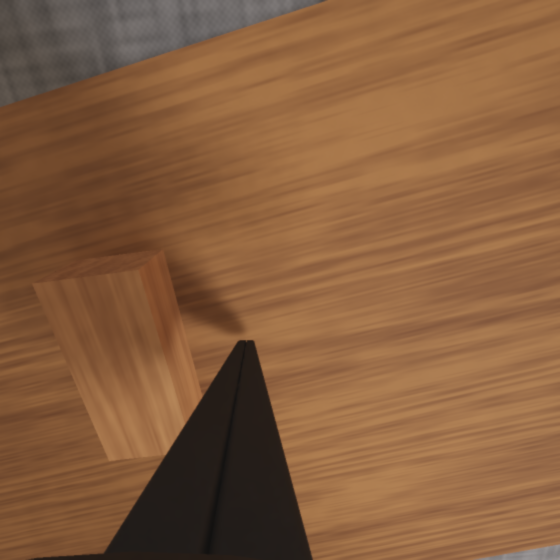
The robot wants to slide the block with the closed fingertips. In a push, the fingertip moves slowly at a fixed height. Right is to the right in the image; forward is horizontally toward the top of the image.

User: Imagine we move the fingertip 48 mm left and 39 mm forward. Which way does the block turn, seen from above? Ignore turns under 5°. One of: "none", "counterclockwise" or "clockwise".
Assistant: counterclockwise
